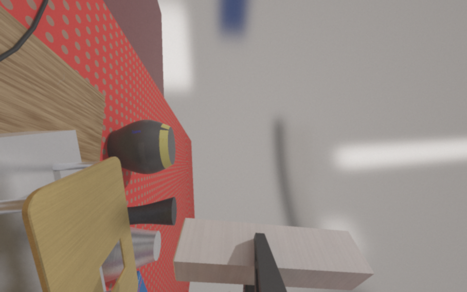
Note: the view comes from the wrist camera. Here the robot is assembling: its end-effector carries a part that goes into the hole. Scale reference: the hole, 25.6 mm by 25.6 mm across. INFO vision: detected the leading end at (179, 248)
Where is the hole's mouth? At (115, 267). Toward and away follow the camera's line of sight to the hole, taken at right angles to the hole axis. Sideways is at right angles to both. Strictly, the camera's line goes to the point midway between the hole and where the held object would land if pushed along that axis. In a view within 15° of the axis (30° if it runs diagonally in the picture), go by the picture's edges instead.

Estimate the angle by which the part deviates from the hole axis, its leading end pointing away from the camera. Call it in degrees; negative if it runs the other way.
0
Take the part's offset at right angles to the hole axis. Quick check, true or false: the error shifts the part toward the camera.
True
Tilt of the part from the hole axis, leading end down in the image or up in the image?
up
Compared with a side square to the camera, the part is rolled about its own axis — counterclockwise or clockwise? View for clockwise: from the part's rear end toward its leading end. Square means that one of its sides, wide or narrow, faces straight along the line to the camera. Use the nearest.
clockwise
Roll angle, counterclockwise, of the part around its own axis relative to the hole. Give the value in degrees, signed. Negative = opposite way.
+23
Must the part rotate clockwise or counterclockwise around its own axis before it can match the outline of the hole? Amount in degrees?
23 deg clockwise
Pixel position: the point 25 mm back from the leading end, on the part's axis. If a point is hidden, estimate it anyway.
(220, 250)
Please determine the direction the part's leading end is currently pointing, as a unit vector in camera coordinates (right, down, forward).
[-0.99, -0.11, -0.07]
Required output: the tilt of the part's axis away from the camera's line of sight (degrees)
81
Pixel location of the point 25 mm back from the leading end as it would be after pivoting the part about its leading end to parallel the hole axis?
(220, 241)
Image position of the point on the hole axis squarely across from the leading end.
(184, 256)
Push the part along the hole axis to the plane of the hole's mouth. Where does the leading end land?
(99, 260)
